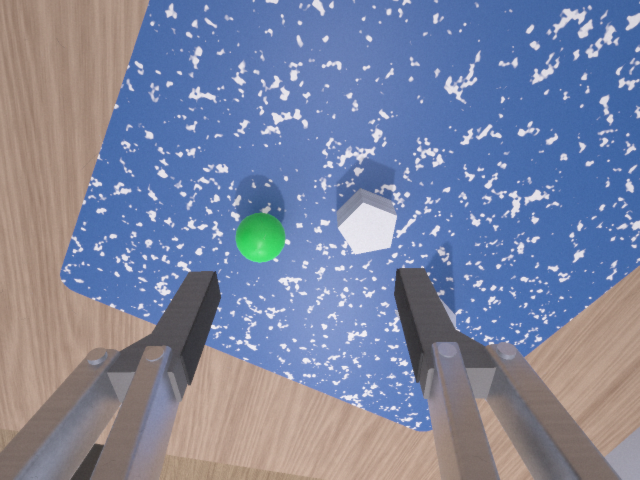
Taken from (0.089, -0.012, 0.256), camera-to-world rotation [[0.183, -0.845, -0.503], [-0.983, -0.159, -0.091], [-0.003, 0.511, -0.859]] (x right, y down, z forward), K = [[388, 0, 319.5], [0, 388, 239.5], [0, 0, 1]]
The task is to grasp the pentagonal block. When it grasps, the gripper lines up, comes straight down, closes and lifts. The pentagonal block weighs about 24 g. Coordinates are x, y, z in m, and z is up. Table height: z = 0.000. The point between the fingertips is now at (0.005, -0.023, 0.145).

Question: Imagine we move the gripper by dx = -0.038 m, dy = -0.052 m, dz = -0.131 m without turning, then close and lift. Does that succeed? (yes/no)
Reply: yes

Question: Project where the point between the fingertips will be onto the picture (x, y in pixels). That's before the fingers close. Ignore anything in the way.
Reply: (376, 223)

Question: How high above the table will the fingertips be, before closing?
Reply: 0.013 m

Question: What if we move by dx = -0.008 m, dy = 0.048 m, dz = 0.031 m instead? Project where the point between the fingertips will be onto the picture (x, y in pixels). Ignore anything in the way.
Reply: (133, 344)

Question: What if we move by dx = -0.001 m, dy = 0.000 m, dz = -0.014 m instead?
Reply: (307, 263)

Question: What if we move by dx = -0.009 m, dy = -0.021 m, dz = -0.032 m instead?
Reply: (351, 262)

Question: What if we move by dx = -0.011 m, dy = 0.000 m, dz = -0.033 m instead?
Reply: (305, 257)

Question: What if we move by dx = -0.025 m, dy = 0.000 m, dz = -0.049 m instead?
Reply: (301, 261)

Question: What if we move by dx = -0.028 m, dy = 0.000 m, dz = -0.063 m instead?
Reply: (301, 253)

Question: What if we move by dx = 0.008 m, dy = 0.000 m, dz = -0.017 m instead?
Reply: (311, 240)

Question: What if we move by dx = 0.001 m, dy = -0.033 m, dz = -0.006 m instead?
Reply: (393, 284)
